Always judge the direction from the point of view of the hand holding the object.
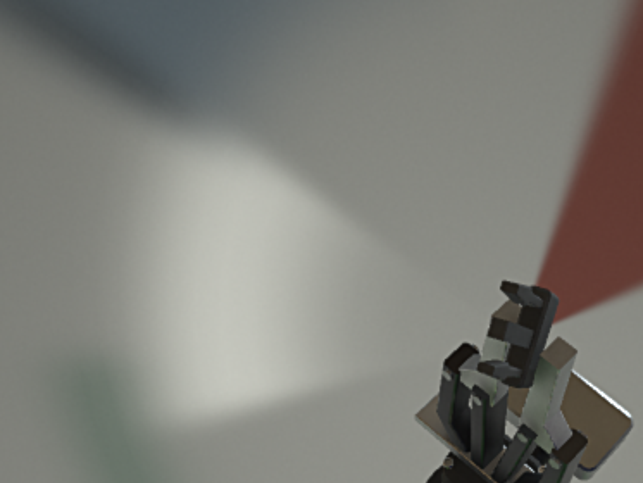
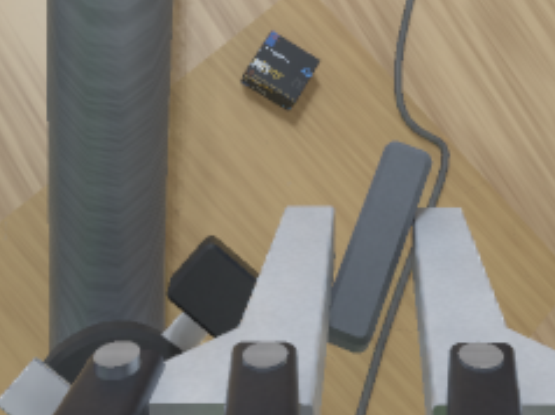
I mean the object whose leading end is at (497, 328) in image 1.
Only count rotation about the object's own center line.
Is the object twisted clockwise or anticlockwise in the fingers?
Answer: clockwise
